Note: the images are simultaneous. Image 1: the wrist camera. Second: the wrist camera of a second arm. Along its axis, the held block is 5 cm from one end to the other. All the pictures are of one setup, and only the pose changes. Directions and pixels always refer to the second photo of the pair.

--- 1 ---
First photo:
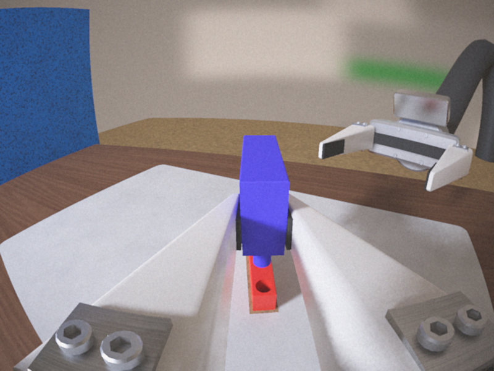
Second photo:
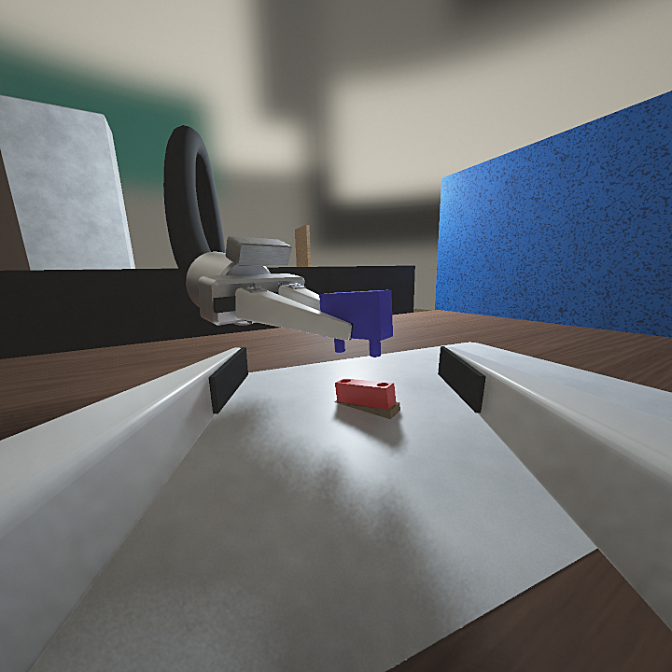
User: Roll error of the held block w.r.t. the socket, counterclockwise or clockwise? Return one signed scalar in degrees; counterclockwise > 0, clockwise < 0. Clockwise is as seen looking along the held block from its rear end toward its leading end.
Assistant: -3
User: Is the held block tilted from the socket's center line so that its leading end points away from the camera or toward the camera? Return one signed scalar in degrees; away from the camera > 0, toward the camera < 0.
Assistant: 2
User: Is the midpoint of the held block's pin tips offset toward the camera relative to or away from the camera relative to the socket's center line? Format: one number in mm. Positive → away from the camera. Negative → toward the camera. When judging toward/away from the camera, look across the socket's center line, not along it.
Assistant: 2.6
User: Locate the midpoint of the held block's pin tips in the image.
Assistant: (356, 353)
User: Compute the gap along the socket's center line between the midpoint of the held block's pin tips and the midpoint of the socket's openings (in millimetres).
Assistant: 23.9

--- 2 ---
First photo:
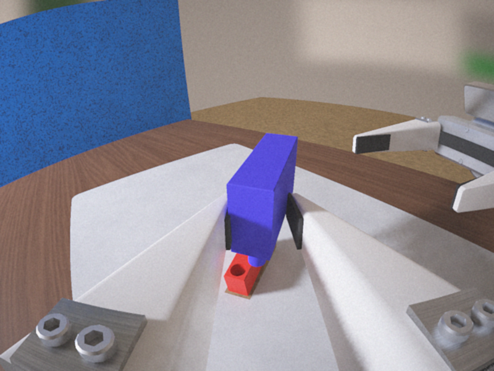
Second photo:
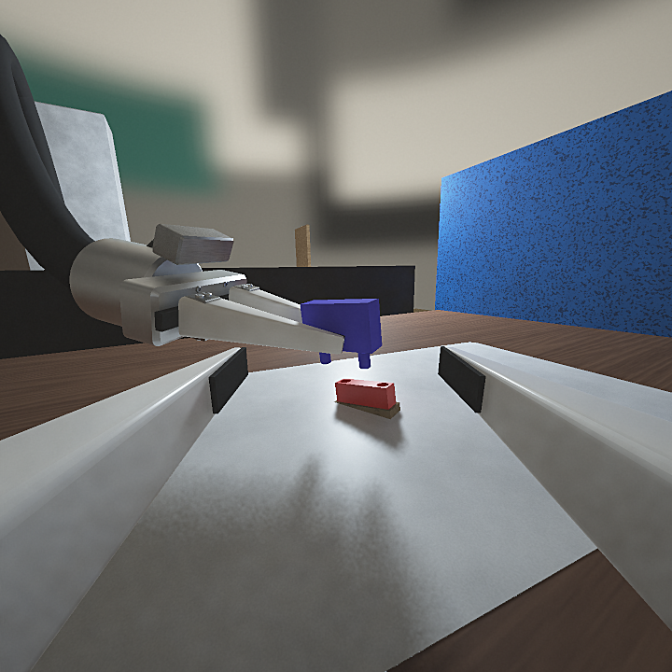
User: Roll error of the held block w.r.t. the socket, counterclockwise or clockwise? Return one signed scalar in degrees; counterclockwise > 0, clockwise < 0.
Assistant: 4
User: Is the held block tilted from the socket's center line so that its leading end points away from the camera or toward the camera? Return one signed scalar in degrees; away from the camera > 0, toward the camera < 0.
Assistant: 7
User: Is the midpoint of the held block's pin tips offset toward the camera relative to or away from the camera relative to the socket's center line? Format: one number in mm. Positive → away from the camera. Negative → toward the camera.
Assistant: -9.3
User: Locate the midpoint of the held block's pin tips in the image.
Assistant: (344, 364)
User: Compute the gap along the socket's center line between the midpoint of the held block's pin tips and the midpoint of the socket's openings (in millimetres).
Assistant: 18.8
